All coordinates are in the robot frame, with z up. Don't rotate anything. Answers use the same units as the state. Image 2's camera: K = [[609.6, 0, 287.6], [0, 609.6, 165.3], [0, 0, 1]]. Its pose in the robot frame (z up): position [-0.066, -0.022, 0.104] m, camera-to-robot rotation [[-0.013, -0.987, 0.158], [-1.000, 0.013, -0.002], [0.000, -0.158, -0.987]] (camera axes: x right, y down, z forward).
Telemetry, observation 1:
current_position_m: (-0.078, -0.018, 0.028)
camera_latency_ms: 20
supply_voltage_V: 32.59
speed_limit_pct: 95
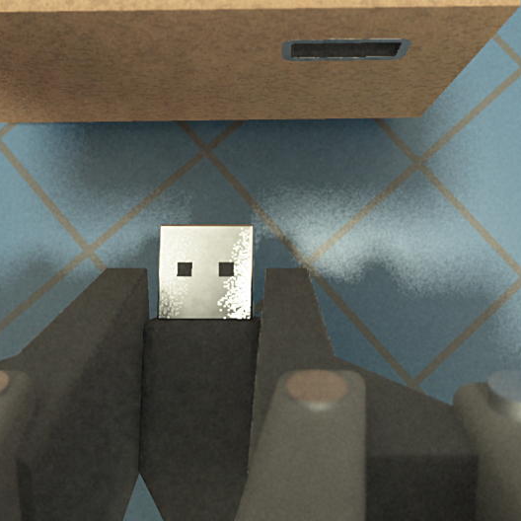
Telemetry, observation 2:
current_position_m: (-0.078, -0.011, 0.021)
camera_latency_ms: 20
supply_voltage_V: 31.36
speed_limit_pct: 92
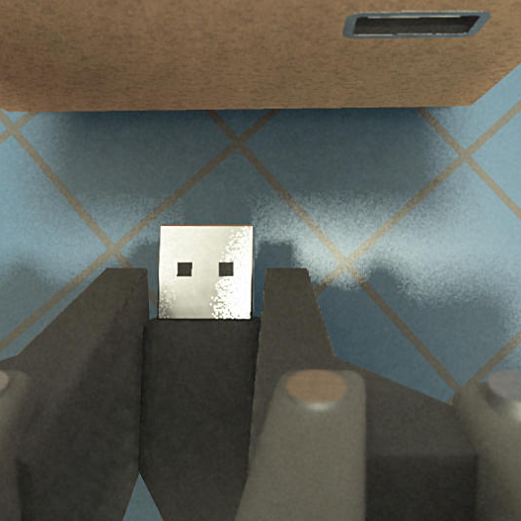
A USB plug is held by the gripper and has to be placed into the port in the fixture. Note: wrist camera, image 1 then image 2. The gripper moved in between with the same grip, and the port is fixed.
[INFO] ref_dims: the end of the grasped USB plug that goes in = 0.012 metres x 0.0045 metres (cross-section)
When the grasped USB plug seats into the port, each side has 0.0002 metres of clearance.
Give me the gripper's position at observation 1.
(-0.078, -0.018, 0.028)

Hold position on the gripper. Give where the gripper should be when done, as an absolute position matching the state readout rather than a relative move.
(-0.078, -0.011, 0.021)
